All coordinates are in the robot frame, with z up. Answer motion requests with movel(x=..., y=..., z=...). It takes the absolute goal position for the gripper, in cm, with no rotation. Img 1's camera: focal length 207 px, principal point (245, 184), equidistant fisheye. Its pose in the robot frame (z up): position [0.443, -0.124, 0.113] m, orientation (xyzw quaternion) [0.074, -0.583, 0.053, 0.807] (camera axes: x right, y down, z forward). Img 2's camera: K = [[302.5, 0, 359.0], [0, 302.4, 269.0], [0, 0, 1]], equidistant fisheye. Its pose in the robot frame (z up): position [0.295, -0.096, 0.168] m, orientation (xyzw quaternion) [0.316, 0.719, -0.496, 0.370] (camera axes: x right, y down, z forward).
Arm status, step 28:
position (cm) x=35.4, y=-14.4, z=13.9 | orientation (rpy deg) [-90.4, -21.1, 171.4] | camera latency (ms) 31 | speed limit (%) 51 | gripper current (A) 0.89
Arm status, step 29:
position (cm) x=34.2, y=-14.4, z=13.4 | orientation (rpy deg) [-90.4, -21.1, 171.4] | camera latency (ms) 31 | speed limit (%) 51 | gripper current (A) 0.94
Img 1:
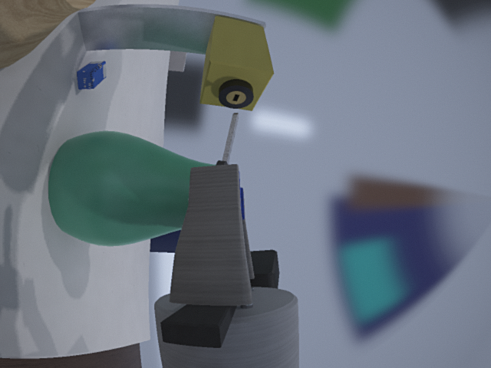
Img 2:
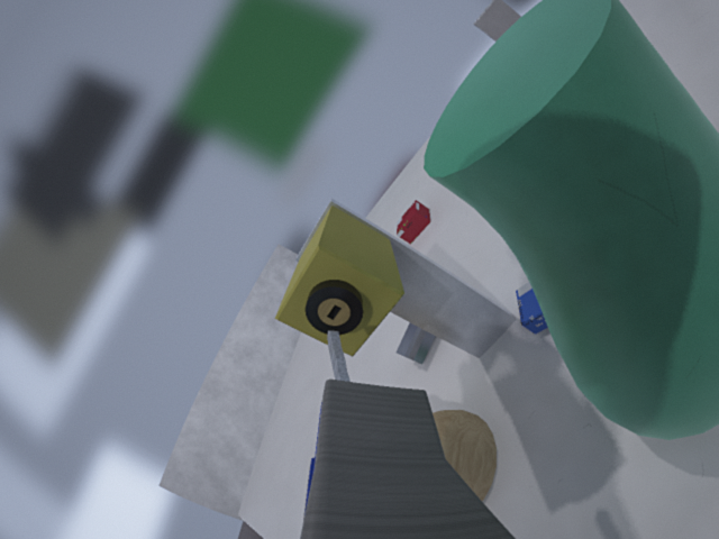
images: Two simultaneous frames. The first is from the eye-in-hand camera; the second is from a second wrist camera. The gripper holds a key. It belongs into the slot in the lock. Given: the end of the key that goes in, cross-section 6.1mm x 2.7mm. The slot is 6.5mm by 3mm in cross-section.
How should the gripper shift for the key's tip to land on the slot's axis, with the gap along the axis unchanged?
movel(x=34.2, y=-14.4, z=13.4)
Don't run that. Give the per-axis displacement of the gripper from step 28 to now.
x=-1.2, y=0.0, z=-0.5
